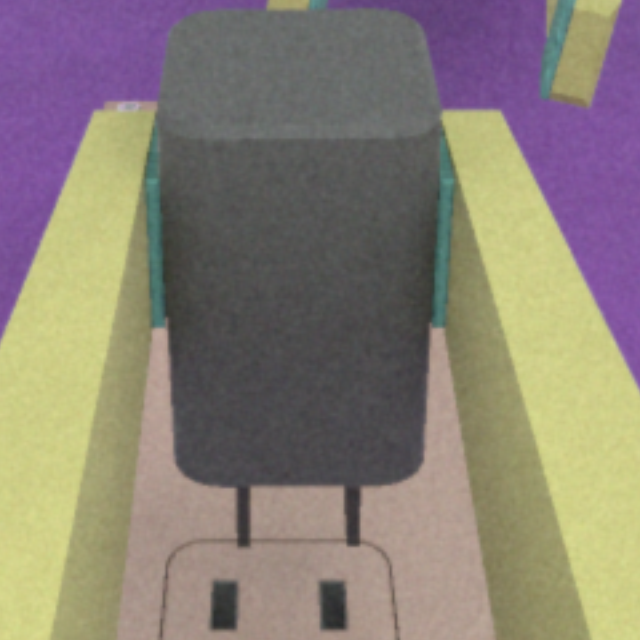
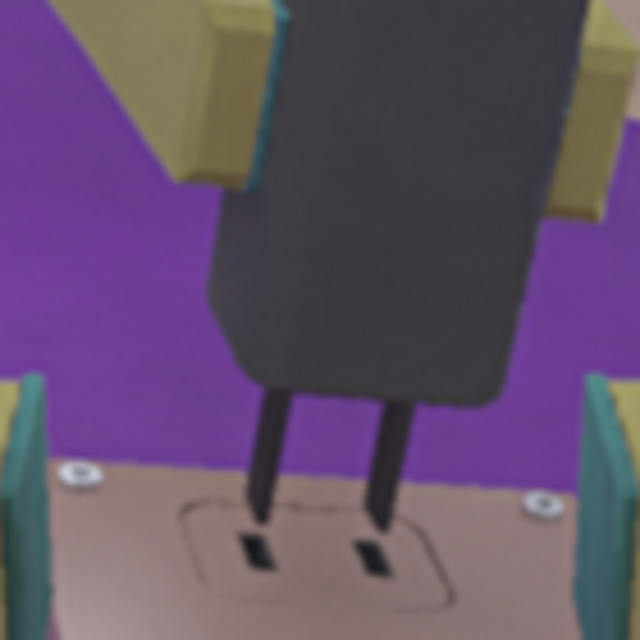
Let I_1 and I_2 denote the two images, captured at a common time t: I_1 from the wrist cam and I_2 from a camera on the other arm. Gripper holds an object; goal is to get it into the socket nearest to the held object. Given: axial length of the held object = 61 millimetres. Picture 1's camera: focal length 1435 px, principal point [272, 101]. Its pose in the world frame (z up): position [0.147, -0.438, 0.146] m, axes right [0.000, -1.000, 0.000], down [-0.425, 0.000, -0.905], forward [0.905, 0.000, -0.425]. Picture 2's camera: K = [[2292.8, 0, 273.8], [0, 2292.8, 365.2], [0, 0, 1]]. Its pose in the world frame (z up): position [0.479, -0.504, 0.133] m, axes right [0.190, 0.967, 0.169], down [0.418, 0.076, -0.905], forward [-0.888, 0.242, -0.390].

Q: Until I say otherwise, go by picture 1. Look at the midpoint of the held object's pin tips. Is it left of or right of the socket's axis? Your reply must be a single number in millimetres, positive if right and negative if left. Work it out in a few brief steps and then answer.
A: Tip at [297, 529], socket at [278, 604]
Gap along the axis ≈ 6.9 mm
Pushed straight in, it lands at [297, 574]
Its miss has a component of 18.4 px right
Scale that way ≈ 8.44 px/mm
Offset = 18.4 / 8.44 = 2.2 mm
Answer: 2.2
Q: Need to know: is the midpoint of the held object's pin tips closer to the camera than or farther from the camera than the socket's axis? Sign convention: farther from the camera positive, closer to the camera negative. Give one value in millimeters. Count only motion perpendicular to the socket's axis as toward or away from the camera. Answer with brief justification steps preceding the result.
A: Picture 1: tip at [297, 529], socket at [278, 604]
Picture 2: tip at [315, 517], socket at [315, 555]
Let g be the gap along the axis, d the offset away from picture 1's camera, and s the offset to the right in picture 1
s ≈ 2.2 mm
In picture 1 it looks 8.3 mm out along the axis: 0.71 g + 0.7 d - 0.01 s = 8.3
In picture 2 it looks 3.8 mm out along the axis: 0.89 g - 0.44 d - 0.13 s = 3.8
Solving: g = 7.0 mm, d = 4.8 mm
Answer: 4.8
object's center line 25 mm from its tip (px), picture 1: [297, 359]
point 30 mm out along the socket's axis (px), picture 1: [279, 394]
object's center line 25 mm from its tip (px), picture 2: [360, 289]
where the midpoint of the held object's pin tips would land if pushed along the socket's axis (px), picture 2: [304, 576]
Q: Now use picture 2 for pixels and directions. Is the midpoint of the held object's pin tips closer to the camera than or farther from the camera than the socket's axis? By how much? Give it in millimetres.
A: 5.2 mm closer
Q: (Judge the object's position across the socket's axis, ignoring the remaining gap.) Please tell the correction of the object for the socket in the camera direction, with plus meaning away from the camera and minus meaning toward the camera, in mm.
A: +5.2 mm
